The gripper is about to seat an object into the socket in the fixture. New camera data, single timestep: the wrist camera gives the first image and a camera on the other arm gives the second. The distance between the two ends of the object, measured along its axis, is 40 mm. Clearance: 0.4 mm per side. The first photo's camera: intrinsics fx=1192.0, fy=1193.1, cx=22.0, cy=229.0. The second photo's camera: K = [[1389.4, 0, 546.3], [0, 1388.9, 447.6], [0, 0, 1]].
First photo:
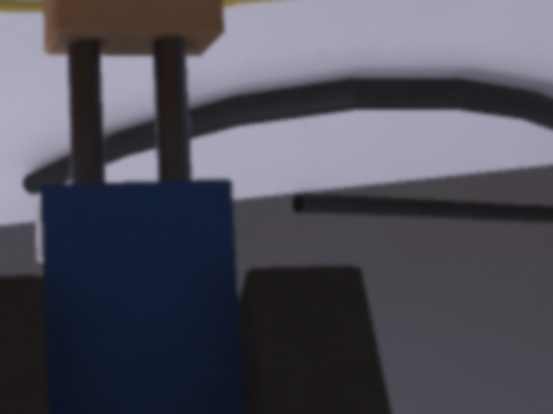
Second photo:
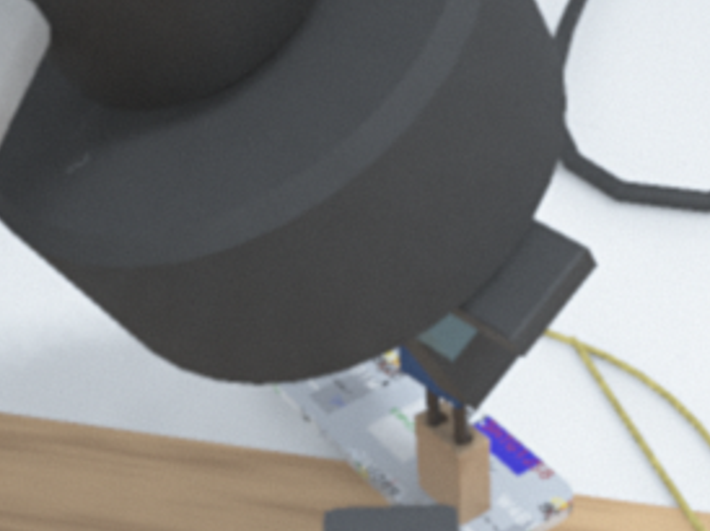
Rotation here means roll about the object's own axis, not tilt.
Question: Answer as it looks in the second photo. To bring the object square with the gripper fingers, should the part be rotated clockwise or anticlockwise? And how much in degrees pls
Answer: 0 degrees
